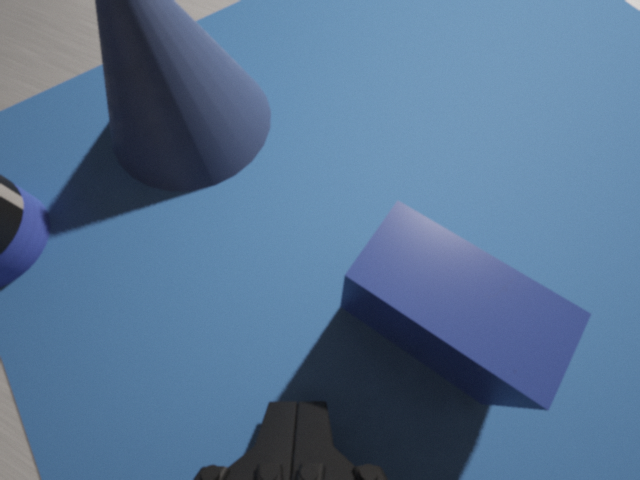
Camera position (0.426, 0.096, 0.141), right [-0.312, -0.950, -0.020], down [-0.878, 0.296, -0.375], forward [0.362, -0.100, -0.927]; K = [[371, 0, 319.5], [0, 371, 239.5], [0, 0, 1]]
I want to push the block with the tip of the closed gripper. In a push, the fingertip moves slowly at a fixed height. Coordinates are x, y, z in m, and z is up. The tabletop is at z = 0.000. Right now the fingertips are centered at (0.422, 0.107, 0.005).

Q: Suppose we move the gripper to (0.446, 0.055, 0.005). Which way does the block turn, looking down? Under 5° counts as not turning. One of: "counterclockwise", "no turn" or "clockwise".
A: clockwise

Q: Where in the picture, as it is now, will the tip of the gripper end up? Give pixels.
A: (414, 295)
